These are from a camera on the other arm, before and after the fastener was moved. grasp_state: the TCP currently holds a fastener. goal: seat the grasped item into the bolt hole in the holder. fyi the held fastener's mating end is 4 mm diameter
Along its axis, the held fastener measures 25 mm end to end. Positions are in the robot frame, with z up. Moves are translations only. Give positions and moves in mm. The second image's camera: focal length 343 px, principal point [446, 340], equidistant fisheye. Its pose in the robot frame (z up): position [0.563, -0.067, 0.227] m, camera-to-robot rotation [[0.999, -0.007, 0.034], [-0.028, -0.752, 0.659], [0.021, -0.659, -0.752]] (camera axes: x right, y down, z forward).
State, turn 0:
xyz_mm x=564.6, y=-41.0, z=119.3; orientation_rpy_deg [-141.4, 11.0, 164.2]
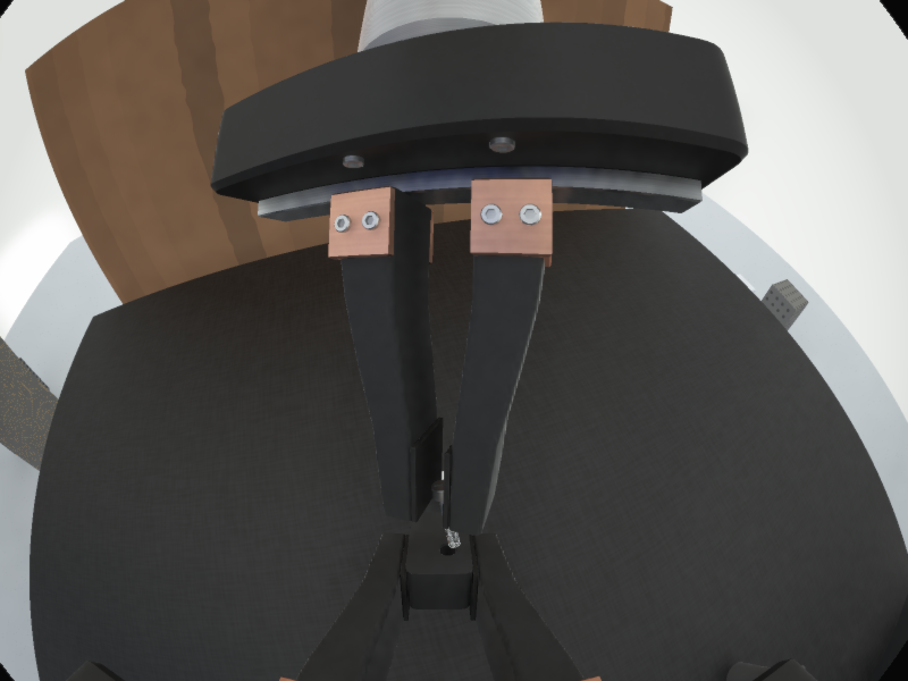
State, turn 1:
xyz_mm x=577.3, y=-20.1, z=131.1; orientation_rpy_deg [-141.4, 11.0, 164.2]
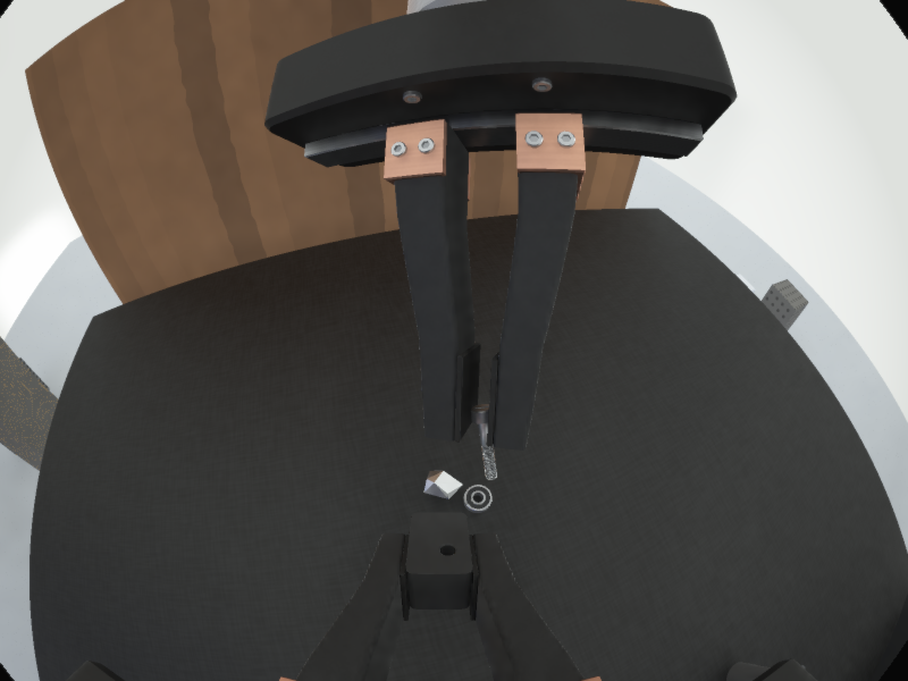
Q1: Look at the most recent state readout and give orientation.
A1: [-141.4, 11.0, 164.2]

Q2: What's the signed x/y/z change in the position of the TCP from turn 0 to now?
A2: x=12.7, y=20.9, z=11.8

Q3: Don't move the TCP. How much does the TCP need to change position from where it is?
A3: x=0.0, y=0.0, z=0.0
